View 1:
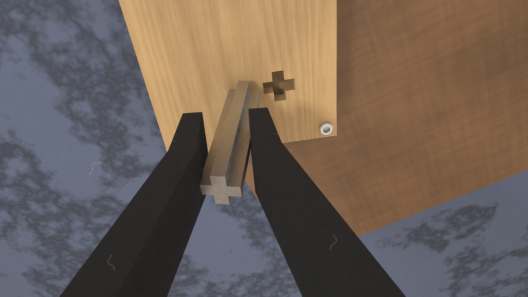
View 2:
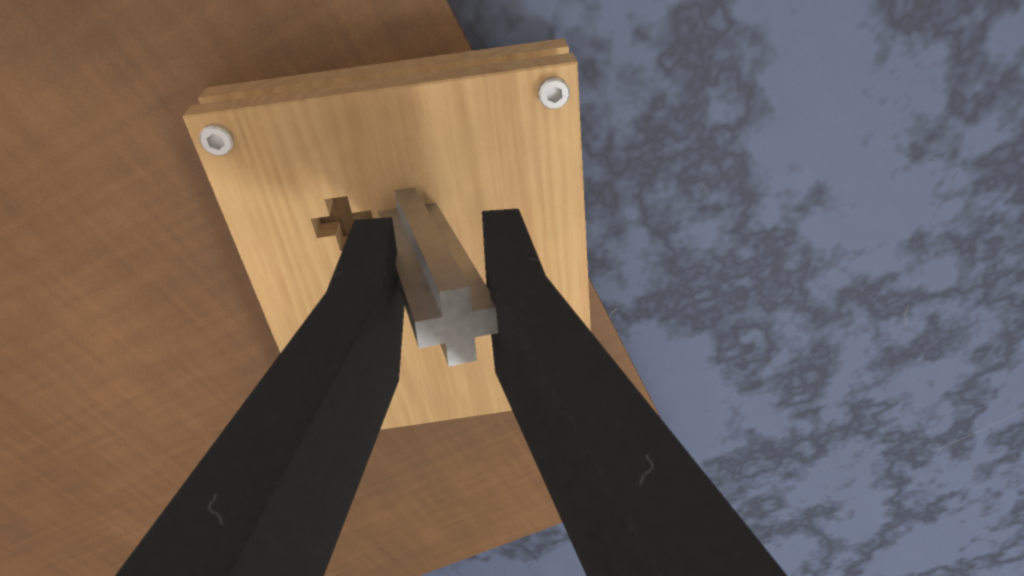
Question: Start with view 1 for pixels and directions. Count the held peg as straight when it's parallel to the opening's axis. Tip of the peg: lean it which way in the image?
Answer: Left
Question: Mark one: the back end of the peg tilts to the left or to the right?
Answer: left
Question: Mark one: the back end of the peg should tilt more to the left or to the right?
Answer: right
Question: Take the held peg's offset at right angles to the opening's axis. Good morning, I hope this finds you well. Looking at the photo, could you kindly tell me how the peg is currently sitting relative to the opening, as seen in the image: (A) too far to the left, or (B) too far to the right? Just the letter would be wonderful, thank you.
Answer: A
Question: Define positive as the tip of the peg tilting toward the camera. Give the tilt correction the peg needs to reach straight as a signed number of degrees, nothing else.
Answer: -8
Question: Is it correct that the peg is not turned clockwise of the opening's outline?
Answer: No
